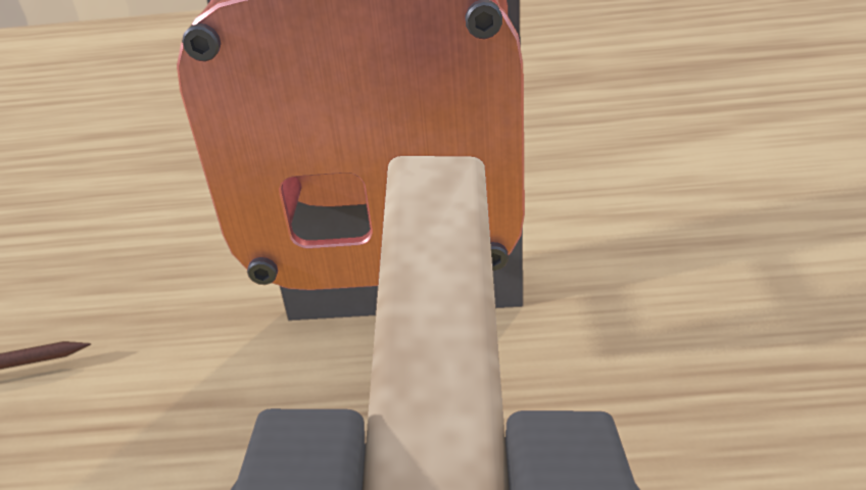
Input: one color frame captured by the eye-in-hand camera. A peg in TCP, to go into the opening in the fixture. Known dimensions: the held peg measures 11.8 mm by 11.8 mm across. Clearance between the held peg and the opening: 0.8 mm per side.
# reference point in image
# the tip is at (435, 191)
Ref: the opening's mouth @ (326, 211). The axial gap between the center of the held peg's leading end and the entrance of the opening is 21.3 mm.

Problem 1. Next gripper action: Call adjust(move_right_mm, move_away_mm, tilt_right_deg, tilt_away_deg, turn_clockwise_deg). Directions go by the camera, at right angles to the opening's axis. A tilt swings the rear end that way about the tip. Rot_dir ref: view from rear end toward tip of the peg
adjust(-15.1, 19.0, -1, -8, -5)

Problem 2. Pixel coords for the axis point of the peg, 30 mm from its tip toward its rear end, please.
(435, 388)

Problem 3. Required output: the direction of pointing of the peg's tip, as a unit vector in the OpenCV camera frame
[0.01, -0.69, 0.73]

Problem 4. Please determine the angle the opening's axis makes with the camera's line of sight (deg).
33°

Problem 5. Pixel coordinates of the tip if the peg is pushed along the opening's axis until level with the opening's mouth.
(435, 118)
